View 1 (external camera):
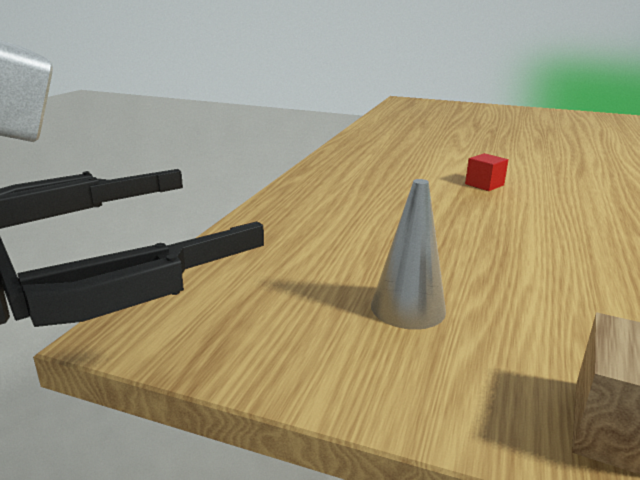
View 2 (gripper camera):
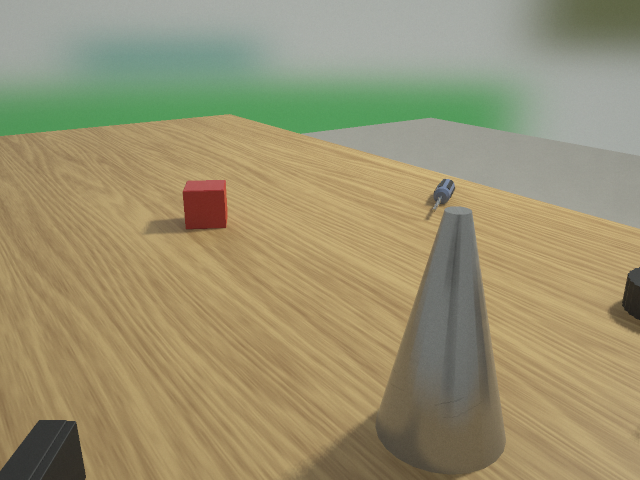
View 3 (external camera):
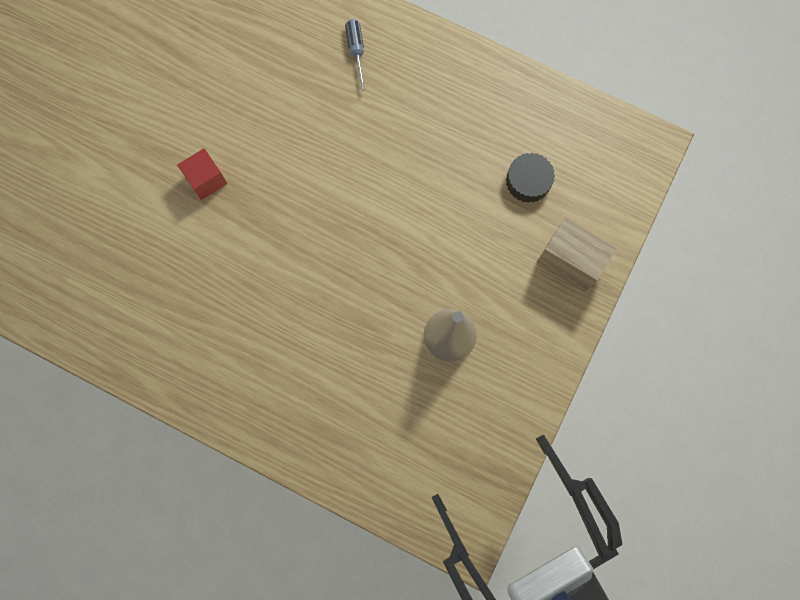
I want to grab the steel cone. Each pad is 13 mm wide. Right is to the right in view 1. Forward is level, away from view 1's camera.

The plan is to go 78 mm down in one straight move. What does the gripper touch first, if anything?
The table
